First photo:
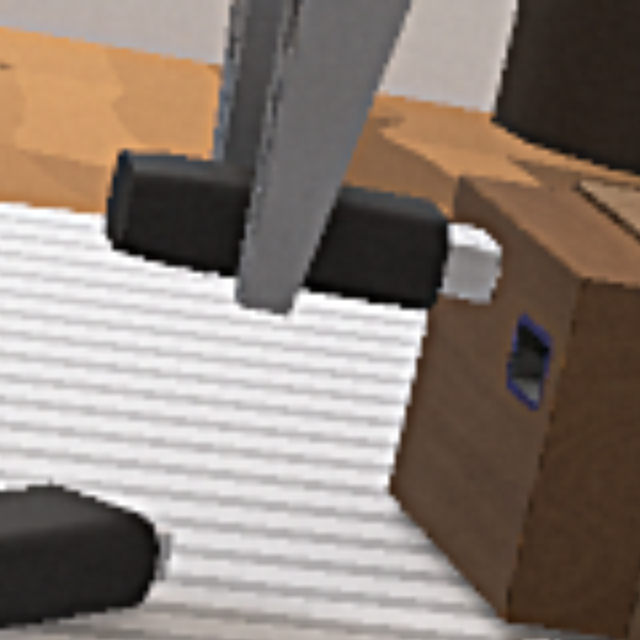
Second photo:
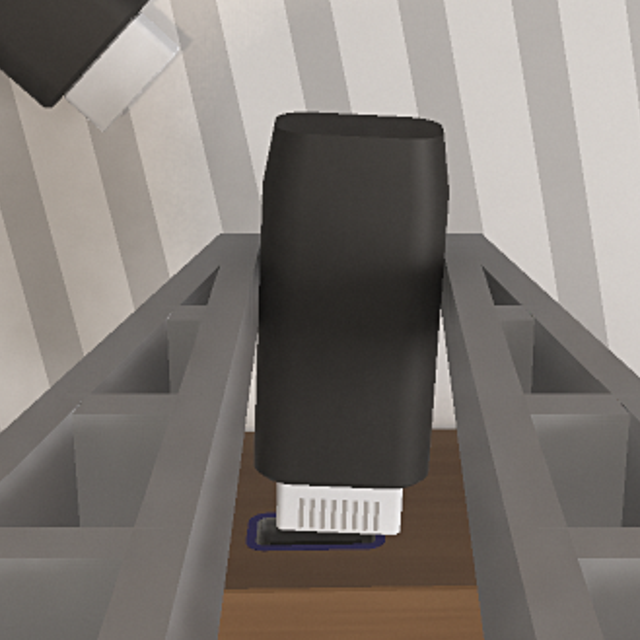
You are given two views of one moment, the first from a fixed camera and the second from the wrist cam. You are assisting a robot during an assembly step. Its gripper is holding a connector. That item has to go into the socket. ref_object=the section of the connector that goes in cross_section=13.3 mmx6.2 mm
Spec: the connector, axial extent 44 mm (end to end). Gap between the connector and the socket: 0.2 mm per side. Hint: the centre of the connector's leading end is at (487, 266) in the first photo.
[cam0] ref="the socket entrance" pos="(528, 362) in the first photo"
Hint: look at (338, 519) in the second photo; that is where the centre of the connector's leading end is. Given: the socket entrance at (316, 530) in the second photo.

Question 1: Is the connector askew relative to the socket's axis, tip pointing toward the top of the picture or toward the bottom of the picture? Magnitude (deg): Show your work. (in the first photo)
Tip at (487, 266)
30 mm back along its center line: (235, 221)
If it were straight, that would be at (237, 225)
The difference has a component of 4.0 px toward the top of the picture
At about 8.87 px/mm, that's 4.0 / 8.87 = 0.5 mm
Its rear end leans asin(0.5 / 30) = 1° that way, so its tip points toward the bottom of the picture
=> 1° down
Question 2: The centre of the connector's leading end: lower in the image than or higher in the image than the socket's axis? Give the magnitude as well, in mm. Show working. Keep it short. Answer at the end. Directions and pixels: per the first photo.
Tip at (487, 266), socket at (528, 362)
Gap along the axis ≈ 6.7 mm
Pushed straight in, it lands at (542, 275)
Its miss has a component of 88.0 px toward the top of the picture
Scale that way ≈ 8.78 px/mm
Offset = 88.0 / 8.78 = 10.0 mm
=> 10.0 mm higher
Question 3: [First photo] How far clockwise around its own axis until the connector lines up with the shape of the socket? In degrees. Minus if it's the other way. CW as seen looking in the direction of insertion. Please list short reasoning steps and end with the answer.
Across its tip, its midline runs from (481, 292) to (493, 240)
Matched to the socket, that would run from (481, 292) to (493, 240)
So it's rolled about 0°
=> 0
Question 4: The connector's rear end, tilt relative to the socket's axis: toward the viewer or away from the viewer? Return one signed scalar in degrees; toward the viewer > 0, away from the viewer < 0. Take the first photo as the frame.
-4
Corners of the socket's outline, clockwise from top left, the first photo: (520, 320), (550, 347), (536, 404), (507, 376)
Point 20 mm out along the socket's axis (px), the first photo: (363, 335)
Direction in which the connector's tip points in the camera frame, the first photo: [0.98, 0.15, 0.11]
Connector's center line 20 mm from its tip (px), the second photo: (347, 348)
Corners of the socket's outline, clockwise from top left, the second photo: (258, 517), (374, 516), (375, 544), (255, 546)
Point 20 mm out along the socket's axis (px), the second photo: (311, 371)
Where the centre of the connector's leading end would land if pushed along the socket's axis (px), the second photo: (339, 573)
